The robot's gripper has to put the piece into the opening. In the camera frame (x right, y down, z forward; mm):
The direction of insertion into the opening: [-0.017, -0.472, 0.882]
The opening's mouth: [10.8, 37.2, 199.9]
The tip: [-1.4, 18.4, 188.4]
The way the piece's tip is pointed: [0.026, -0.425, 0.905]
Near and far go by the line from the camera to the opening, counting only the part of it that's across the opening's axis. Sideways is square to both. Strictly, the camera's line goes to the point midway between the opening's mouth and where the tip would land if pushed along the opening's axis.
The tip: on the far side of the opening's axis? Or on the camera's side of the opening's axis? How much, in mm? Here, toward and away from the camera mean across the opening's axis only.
22.8 mm to the camera's side

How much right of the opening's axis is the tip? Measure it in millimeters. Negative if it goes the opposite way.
-10.8

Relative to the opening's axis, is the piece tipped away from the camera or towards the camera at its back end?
Towards

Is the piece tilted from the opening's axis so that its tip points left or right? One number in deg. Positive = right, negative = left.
2
